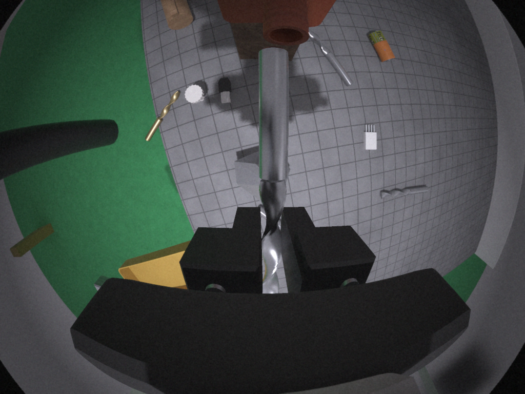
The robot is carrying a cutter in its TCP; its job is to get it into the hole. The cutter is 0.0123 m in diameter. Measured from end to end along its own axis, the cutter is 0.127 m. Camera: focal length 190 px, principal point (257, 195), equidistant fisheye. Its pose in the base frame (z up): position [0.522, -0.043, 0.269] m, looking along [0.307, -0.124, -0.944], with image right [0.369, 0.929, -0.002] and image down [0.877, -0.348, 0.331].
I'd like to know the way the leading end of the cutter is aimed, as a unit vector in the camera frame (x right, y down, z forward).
[0.00, -0.94, -0.34]

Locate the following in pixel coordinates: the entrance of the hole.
(286, 36)

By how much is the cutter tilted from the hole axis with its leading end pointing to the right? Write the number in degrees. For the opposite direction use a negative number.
-1.2

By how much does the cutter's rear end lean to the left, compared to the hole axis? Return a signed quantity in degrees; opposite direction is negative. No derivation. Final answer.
-1.2

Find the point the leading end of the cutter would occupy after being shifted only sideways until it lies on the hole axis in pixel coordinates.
(286, 43)

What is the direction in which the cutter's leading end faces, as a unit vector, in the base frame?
[-0.93, 0.37, 0.01]

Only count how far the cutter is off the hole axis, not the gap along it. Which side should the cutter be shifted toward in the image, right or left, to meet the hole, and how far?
Right, 5.1 mm

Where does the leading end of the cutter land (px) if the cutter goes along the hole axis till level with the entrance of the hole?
(273, 43)

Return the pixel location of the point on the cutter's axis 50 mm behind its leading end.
(273, 163)

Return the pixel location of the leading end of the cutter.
(273, 50)

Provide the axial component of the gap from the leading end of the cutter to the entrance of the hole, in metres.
0.0036 m

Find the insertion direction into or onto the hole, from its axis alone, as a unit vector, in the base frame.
[-0.92, 0.39, 0.00]

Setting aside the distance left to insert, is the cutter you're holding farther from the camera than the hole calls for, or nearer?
Farther

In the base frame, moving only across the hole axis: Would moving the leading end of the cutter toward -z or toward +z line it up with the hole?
+z

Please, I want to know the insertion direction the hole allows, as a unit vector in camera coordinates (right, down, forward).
[0.02, -0.94, -0.33]

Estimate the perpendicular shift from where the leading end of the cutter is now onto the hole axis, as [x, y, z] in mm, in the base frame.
[1.7, 4.0, 7.8]

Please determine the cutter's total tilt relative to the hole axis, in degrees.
1.3°
